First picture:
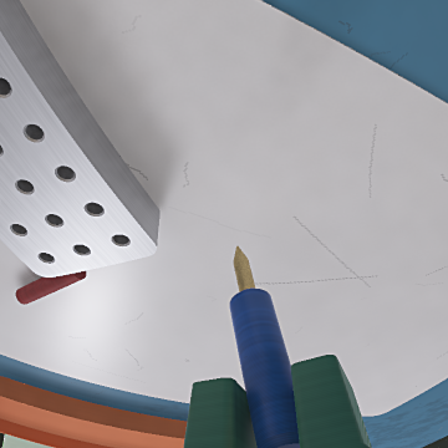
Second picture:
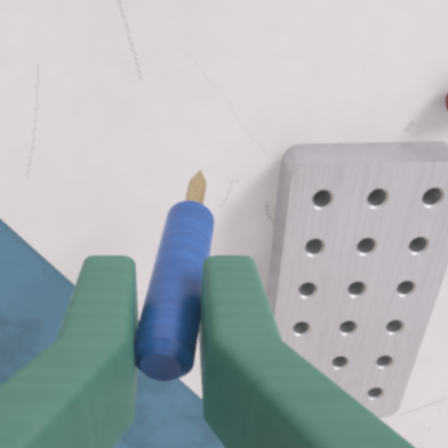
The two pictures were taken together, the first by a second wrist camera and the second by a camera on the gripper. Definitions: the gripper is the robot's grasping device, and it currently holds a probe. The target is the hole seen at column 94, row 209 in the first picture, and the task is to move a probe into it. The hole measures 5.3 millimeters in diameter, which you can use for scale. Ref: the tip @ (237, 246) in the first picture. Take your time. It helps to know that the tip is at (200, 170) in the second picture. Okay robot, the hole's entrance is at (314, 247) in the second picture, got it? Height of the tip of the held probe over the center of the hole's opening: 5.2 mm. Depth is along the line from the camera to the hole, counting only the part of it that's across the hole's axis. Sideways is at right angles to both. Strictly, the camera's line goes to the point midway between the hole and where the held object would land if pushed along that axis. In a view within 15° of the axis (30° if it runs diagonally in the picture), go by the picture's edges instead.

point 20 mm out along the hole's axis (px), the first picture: (82, 261)
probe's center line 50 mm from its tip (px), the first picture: (269, 383)
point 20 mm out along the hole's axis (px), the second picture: (331, 284)
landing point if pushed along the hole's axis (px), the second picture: (199, 163)
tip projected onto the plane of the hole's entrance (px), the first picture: (236, 234)

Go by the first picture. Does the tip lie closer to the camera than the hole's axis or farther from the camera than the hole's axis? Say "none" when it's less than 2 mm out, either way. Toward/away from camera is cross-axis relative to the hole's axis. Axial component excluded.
farther

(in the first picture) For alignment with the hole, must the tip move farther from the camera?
no

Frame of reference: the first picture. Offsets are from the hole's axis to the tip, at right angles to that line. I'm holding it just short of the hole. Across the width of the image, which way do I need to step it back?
To the left.

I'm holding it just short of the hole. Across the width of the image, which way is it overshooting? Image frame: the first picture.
To the right.

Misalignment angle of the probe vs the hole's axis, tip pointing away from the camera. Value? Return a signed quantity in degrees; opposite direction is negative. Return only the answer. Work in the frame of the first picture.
11

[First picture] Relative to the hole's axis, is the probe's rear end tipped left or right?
right

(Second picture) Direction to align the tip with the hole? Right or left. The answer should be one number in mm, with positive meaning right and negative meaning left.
23.6

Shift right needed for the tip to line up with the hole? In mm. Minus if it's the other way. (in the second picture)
23.6
